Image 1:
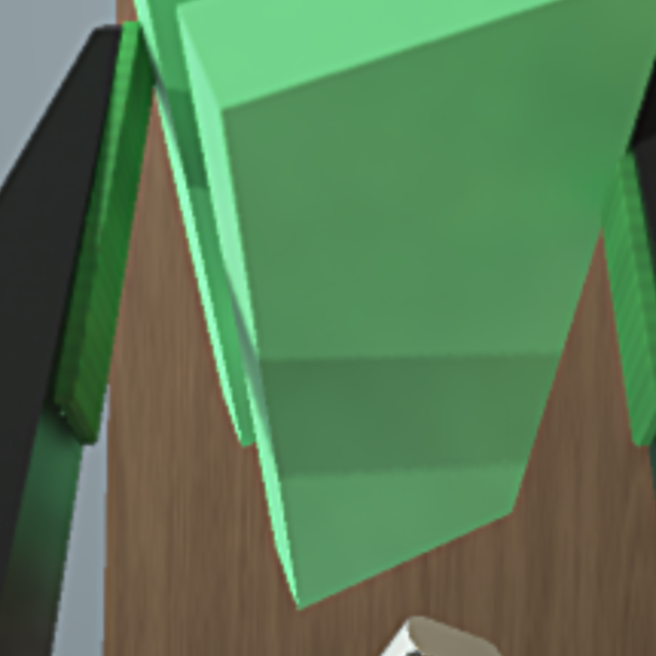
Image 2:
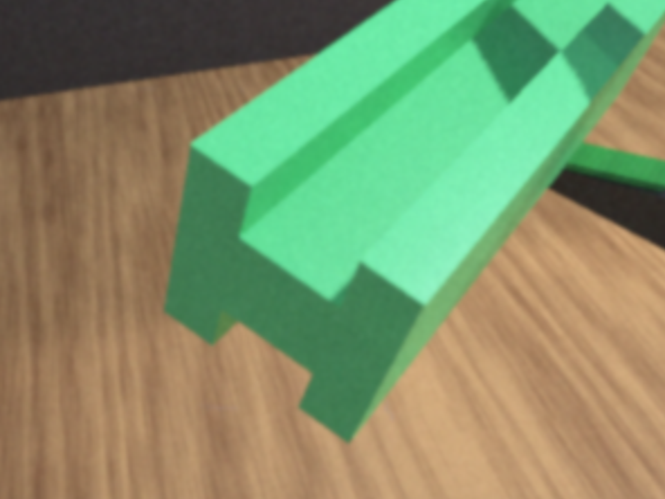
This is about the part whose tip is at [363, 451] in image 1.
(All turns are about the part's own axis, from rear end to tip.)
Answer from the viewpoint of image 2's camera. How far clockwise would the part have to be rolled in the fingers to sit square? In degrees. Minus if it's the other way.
-23
